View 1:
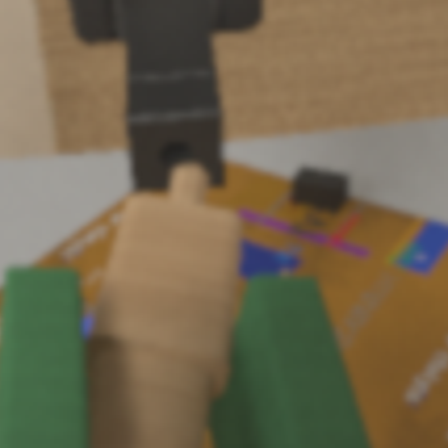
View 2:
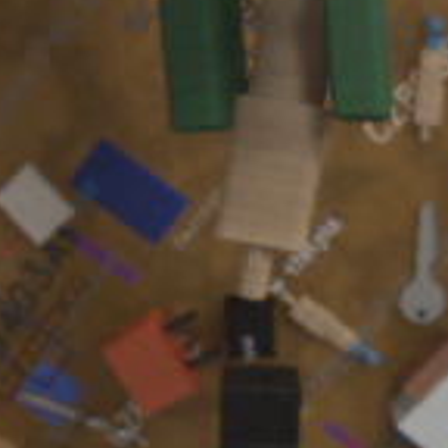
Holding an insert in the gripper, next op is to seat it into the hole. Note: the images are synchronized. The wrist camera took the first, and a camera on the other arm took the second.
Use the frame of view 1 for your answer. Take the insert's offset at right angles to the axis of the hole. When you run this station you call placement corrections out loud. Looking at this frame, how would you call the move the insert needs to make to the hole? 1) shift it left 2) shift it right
1
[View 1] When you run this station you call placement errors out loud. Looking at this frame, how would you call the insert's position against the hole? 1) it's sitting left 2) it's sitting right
2
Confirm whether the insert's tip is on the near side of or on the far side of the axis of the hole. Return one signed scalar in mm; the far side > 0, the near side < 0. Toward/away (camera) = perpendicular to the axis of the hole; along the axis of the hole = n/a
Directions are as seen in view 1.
-6.3
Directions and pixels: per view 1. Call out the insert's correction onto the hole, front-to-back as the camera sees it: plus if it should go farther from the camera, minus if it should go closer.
+6.3 mm
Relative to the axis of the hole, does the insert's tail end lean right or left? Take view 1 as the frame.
Left
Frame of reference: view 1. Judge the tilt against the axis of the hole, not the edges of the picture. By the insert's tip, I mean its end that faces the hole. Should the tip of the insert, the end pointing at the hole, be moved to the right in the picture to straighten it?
No
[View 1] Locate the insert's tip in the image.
[190, 178]
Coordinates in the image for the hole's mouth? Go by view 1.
[176, 155]
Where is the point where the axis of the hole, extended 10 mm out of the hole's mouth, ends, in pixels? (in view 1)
[179, 211]
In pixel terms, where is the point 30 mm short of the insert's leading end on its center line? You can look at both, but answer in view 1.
[143, 417]
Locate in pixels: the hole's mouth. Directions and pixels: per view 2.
[260, 375]
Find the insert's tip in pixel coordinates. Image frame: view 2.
[251, 296]
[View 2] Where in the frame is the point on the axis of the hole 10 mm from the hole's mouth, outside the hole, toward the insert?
[261, 305]
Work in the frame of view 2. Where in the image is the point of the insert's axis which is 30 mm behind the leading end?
[291, 62]
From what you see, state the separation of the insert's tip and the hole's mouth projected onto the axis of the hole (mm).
12.6 mm
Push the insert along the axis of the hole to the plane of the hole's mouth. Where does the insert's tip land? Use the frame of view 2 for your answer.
[250, 389]
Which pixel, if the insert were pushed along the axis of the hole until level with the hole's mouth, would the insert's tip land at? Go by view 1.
[185, 108]
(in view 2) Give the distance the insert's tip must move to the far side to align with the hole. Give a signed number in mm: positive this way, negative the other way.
6.3
